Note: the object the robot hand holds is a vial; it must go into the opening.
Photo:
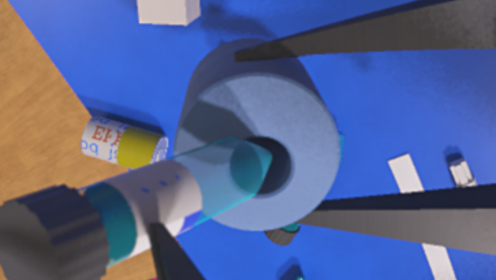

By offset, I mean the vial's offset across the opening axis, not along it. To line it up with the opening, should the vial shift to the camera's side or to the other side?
the other side

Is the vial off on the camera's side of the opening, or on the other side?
the camera's side

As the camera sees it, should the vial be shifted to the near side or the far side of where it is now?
the far side

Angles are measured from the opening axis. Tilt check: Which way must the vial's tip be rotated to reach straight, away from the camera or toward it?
The tip must be rotated 12° toward the camera.

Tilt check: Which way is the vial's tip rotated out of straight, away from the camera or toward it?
The tip is rotated 12° away from the camera.

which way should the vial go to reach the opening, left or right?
left

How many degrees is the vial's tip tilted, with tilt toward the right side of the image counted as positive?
33°

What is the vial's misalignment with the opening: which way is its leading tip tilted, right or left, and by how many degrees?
Right, 33 degrees

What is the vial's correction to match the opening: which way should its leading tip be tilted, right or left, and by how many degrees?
Left, 33 degrees
